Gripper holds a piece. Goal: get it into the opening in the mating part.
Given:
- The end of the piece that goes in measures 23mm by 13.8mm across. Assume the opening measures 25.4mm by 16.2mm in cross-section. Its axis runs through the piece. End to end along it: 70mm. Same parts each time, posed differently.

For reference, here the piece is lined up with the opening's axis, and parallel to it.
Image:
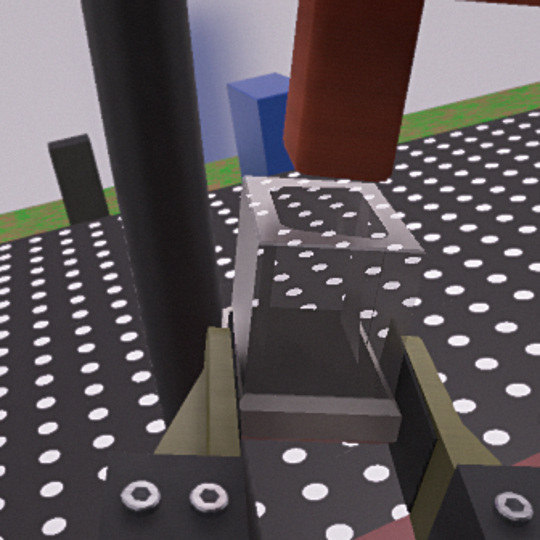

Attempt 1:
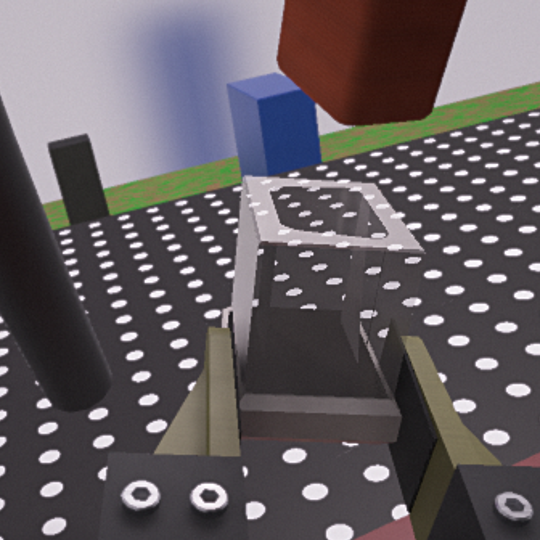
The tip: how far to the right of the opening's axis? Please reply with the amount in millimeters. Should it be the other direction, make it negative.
0.5
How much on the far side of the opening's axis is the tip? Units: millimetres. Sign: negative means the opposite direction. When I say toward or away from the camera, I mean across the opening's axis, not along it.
-5.5
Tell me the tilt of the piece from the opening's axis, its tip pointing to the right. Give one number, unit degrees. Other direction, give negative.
-4
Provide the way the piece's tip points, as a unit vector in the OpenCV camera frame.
[-0.08, 0.66, 0.75]

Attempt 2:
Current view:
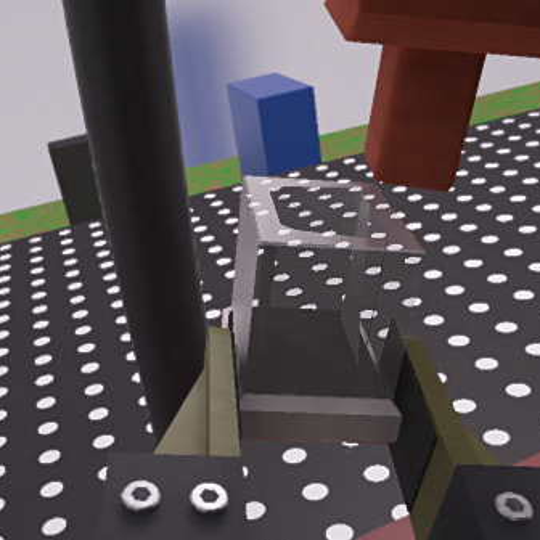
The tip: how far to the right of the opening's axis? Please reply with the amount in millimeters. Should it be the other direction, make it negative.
12.2
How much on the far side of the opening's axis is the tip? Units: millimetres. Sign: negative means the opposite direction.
27.0
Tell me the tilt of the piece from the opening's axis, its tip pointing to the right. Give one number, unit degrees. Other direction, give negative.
-1
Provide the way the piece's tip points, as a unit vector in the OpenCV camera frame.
[-0.07, 0.83, 0.55]

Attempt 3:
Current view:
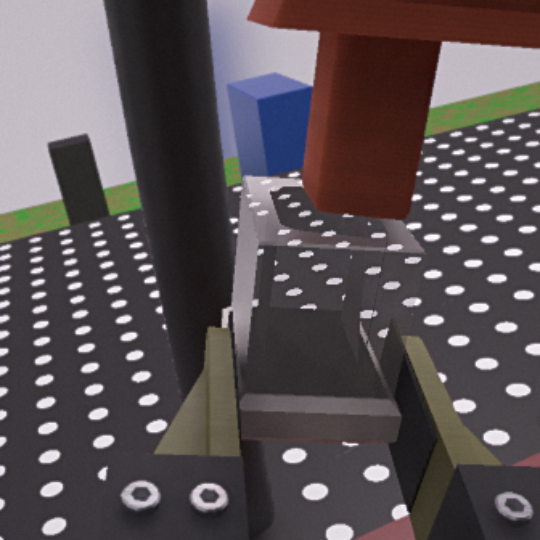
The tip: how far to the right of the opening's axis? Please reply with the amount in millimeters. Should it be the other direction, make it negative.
3.7
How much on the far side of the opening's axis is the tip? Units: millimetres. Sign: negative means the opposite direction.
0.8
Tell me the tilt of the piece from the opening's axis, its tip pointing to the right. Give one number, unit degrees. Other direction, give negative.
1
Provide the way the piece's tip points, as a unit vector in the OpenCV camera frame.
[-0.07, 0.89, 0.45]

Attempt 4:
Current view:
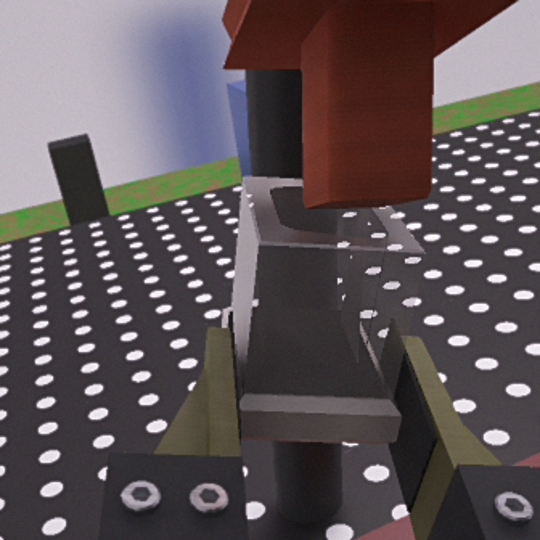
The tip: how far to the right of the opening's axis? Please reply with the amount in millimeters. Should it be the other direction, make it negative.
5.3
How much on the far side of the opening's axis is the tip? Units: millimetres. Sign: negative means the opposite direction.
-8.3
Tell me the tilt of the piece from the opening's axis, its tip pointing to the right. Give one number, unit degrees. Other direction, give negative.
9
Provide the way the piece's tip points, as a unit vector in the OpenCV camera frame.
[0.03, 0.98, 0.17]

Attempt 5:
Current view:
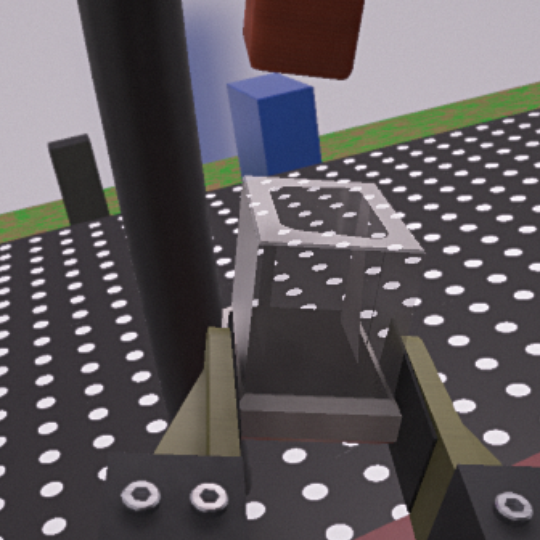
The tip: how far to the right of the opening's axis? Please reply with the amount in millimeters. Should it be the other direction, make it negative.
-7.8
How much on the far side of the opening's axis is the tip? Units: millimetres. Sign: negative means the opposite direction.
-1.3
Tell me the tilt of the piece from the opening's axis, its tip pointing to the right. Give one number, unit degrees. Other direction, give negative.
-1
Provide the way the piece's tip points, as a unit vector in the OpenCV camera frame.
[-0.08, 0.80, 0.60]

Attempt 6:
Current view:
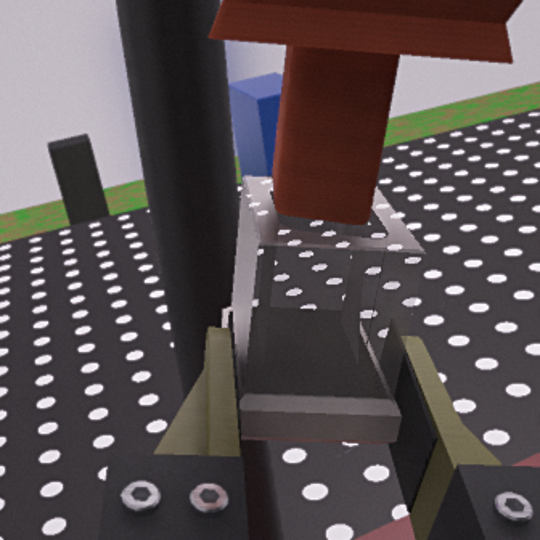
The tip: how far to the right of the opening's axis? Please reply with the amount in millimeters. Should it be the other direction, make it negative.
-1.5
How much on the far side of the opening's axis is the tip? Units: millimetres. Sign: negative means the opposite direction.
-3.0
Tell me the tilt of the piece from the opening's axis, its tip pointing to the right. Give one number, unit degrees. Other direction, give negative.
0
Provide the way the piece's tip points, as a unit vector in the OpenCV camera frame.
[-0.07, 0.85, 0.53]
